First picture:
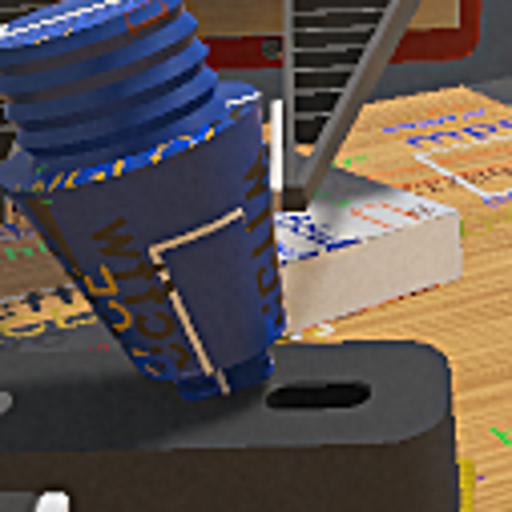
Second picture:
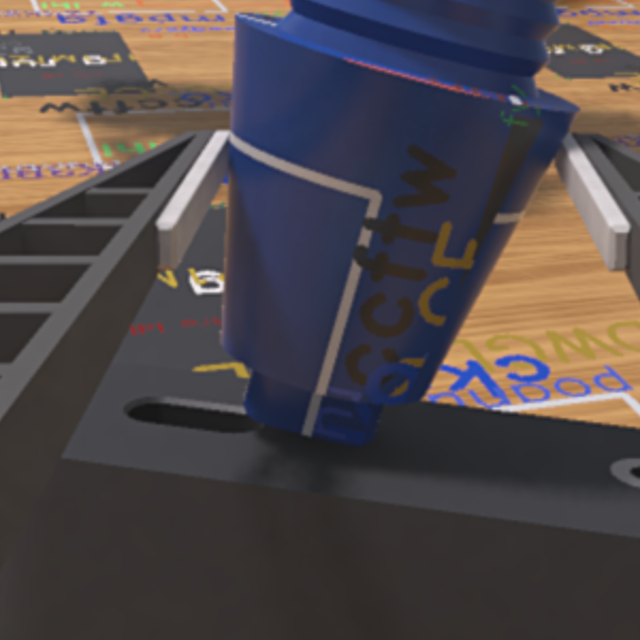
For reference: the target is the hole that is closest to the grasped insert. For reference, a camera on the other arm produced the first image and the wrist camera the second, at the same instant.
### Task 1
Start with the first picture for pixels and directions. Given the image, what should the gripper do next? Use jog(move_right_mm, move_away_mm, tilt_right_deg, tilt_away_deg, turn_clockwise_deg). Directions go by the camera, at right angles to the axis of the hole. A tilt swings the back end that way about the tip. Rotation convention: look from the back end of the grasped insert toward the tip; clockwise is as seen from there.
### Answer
jog(13.5, -5.3, 11, -1, 8)
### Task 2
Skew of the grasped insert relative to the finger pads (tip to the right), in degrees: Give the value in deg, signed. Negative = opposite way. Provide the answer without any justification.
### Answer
15
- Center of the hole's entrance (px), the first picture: x=316, y=394
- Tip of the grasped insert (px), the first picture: x=228, y=382
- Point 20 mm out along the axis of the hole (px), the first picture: x=301, y=284
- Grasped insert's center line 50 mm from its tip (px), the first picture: x=114, y=103
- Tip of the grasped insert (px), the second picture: x=307, y=423
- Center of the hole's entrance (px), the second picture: x=194, y=414
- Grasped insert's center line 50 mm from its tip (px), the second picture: x=420, y=18
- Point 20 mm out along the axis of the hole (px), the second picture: x=204, y=255
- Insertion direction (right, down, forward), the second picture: [-0.08, 0.99, 0.15]
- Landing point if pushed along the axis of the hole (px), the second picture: x=306, y=436
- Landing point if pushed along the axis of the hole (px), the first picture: x=229, y=390
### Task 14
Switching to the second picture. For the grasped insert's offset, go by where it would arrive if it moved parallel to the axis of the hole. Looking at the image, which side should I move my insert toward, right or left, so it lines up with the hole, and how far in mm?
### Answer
Left, 13.6 mm
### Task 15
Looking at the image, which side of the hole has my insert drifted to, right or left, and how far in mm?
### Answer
Right, 13.6 mm
